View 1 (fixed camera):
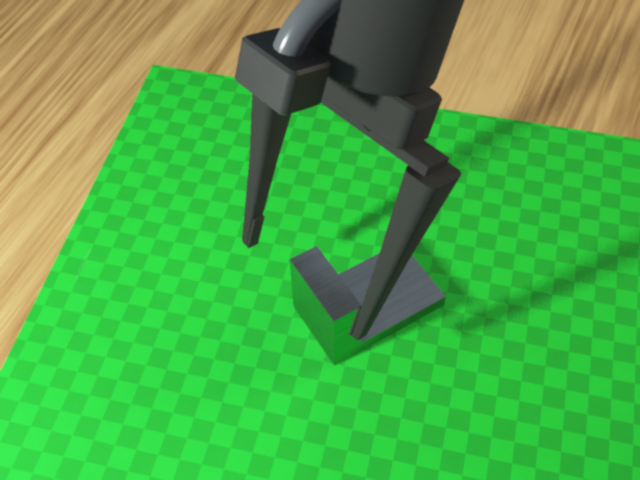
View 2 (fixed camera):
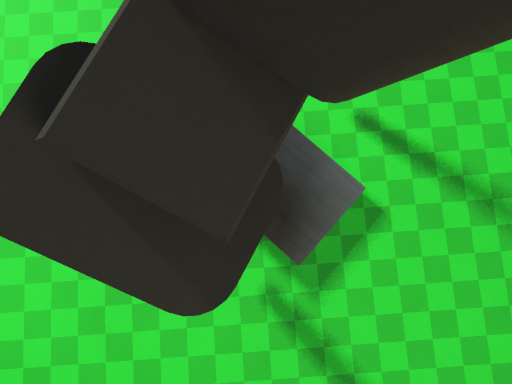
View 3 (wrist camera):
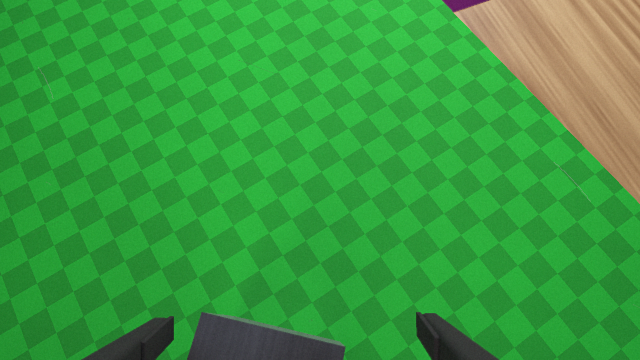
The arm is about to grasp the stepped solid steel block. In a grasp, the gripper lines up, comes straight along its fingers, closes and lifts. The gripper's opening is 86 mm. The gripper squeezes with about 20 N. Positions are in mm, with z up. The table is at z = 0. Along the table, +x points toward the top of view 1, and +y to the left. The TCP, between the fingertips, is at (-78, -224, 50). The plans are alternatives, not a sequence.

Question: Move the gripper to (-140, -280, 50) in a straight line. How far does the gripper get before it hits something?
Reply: About 34 mm

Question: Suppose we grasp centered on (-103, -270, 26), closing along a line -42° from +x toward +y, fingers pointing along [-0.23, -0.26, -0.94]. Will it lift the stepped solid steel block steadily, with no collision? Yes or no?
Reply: No

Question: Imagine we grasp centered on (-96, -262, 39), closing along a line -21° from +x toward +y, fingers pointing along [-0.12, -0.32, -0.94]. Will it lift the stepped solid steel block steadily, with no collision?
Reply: No.

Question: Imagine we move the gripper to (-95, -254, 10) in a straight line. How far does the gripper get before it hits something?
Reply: About 42 mm

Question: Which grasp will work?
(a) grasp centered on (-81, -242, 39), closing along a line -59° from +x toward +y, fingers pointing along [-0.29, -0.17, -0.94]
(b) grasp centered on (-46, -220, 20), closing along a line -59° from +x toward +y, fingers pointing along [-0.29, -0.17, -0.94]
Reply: (a)

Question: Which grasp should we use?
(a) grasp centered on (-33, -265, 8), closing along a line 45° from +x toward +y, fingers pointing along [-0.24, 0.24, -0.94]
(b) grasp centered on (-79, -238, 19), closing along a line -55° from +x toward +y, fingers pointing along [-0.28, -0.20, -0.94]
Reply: (b)

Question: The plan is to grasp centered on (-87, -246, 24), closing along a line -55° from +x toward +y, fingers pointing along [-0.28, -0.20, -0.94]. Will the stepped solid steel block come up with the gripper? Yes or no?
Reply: Yes

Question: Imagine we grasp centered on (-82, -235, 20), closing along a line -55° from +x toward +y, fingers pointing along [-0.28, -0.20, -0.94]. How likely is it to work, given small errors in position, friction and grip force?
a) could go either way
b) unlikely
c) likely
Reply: c

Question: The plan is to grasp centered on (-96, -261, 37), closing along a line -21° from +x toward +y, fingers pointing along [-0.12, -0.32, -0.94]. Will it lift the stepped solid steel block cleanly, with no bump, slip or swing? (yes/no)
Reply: no
